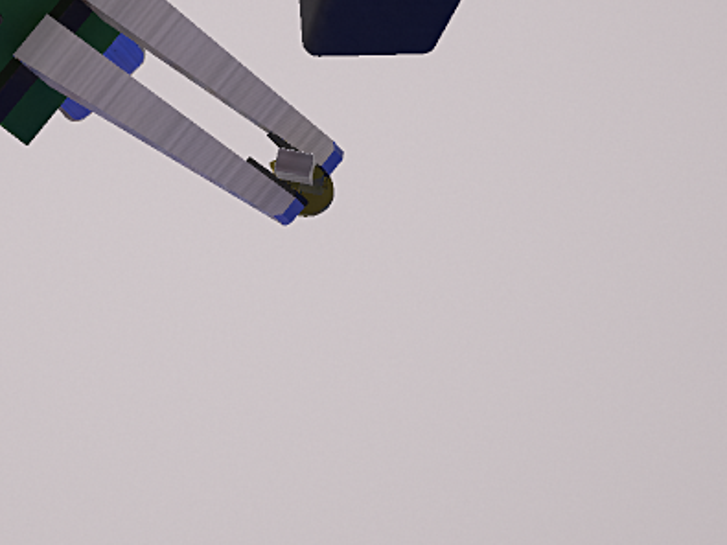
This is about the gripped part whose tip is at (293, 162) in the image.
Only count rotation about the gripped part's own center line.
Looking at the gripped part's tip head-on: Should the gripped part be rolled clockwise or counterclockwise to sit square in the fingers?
clockwise
